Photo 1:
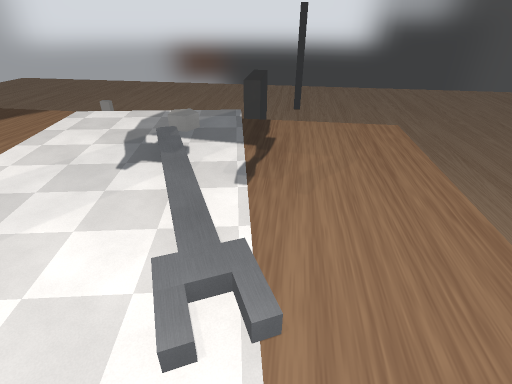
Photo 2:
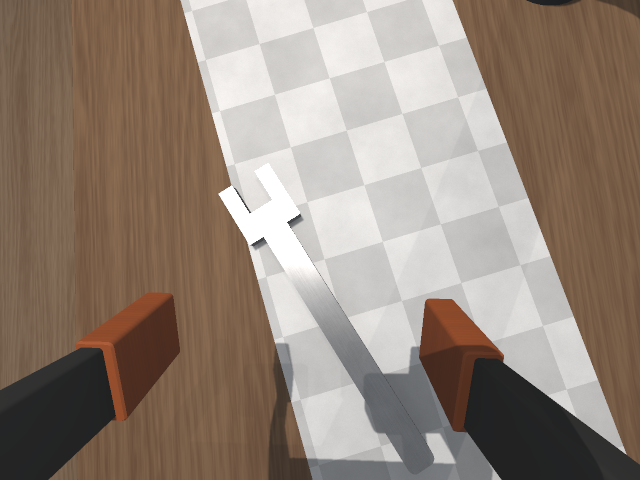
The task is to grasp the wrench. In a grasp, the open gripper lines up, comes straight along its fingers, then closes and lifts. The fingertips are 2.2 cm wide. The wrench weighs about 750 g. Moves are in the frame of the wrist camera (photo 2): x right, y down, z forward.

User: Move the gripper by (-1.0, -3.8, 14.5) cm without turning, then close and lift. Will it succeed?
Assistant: No

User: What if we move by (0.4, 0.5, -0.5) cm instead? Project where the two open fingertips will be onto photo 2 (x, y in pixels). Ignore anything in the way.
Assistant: (183, 340) and (439, 347)

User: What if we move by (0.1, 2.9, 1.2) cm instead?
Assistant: (195, 385) and (413, 392)
